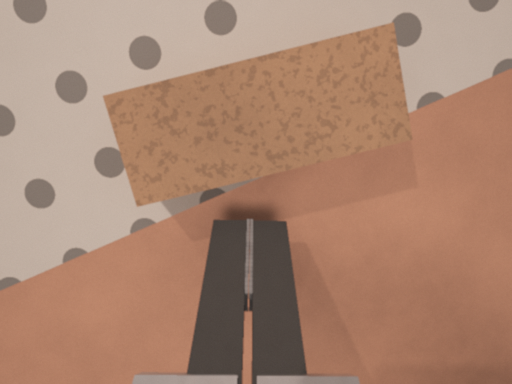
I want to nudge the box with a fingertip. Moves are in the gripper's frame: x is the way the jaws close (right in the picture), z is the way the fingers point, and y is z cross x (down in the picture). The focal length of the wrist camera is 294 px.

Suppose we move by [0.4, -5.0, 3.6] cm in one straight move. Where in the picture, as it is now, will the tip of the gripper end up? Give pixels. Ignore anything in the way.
[263, 65]

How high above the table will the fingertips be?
0.3 cm

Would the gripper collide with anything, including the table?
Yes

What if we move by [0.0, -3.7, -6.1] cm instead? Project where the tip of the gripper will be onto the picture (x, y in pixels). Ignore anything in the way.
[247, 329]

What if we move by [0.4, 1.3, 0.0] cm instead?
[260, 253]

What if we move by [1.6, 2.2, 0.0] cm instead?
[288, 268]
